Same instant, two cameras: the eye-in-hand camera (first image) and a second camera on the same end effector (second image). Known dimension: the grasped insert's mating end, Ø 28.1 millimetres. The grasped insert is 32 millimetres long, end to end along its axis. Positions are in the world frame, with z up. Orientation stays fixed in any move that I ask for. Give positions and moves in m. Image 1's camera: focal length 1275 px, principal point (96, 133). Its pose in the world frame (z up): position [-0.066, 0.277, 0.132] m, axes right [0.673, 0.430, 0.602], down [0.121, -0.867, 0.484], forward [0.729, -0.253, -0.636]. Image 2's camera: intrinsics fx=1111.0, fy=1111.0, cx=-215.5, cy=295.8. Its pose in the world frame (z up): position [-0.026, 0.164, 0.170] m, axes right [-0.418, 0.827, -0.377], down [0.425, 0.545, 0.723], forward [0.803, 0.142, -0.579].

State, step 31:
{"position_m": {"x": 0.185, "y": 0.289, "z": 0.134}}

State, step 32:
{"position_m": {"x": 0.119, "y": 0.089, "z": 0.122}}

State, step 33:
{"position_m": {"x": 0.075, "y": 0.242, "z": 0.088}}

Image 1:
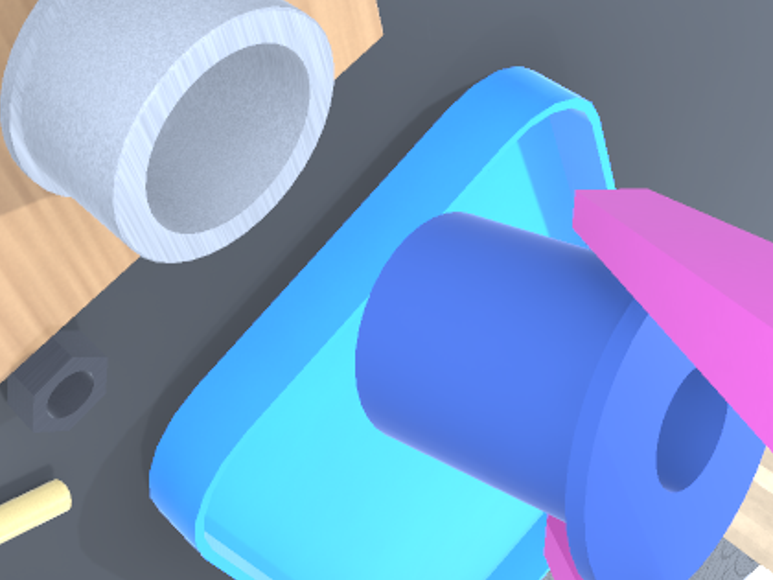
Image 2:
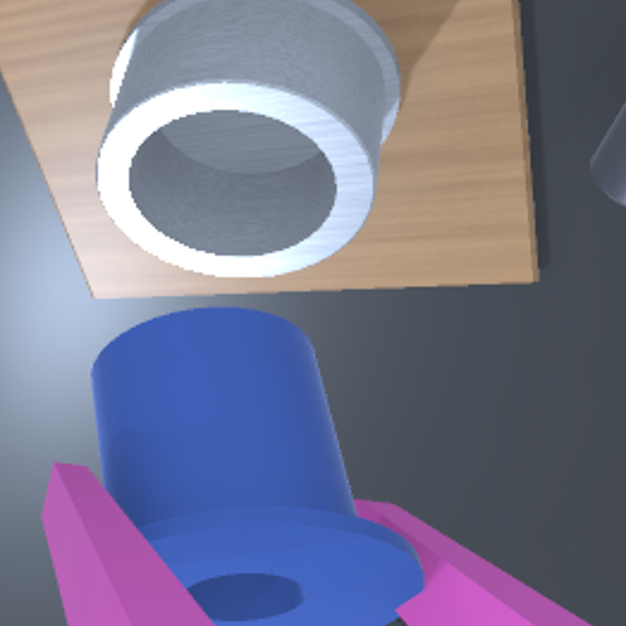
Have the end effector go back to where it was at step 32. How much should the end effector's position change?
{"x": 0.044, "y": -0.153, "z": 0.034}
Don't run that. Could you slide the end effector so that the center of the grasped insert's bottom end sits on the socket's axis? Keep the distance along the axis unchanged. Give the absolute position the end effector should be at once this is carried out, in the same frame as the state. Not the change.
{"x": 0.081, "y": 0.244, "z": 0.088}
